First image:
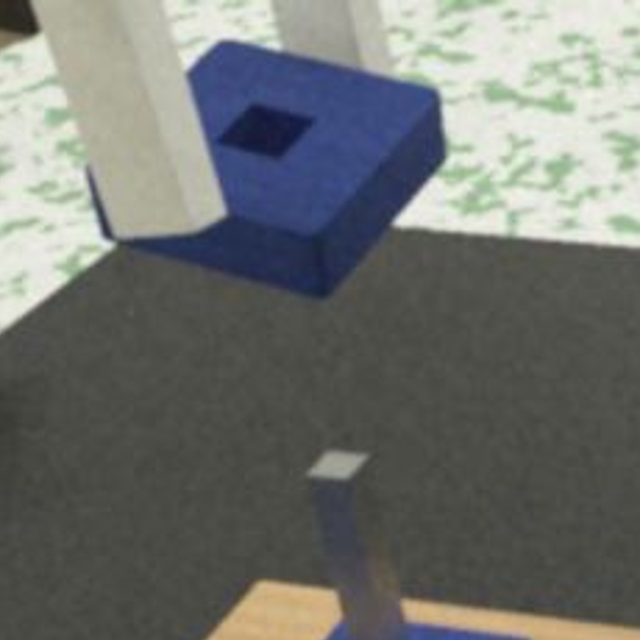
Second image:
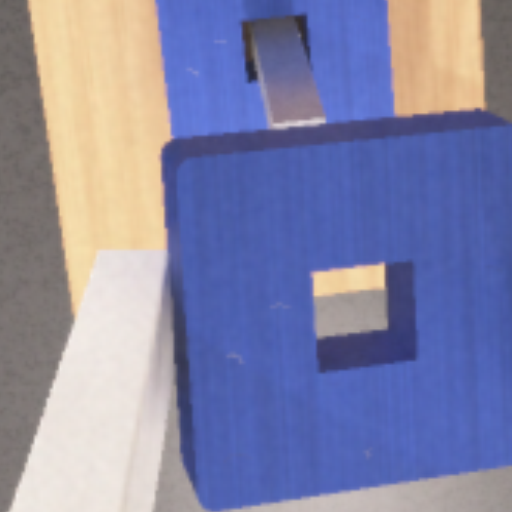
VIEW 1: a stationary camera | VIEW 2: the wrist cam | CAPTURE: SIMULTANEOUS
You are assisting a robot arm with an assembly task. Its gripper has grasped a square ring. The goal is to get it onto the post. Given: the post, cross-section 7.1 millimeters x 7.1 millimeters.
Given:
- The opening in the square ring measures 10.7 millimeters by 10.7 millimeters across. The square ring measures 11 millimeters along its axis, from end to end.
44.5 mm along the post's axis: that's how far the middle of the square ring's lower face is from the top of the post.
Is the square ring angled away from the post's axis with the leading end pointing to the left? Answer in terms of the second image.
yes

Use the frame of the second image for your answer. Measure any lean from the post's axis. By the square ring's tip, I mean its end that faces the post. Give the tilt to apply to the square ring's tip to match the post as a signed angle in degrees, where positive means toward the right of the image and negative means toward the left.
+10°

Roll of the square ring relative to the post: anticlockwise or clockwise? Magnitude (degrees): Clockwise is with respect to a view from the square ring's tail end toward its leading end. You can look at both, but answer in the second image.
3° clockwise

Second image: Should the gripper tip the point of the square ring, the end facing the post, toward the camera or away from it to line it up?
Toward the camera

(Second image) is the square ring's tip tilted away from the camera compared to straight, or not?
yes

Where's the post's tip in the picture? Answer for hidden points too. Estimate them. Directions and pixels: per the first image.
(337, 465)

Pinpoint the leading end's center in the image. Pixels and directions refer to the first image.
(277, 197)

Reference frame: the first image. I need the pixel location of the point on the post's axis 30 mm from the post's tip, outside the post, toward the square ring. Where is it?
(295, 289)

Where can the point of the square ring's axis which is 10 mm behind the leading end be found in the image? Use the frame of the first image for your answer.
(267, 137)

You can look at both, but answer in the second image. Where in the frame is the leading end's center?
(338, 287)

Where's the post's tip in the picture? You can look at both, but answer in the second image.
(302, 145)

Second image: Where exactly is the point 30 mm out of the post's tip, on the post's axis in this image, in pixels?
(326, 237)

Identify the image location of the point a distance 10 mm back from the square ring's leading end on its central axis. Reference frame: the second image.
(362, 313)

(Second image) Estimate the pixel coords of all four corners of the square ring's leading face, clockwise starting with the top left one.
(158, 139), (491, 106), (504, 424), (181, 473)

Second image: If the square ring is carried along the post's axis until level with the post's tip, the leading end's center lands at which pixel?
(300, 141)

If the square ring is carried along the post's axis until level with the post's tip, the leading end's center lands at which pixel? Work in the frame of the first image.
(341, 464)
